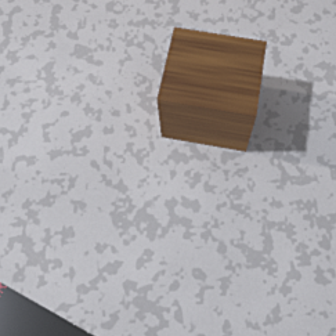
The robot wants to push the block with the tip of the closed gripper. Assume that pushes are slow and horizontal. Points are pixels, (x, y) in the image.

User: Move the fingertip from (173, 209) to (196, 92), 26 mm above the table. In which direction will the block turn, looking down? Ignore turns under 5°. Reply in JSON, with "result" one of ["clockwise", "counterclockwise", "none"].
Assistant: {"result": "clockwise"}
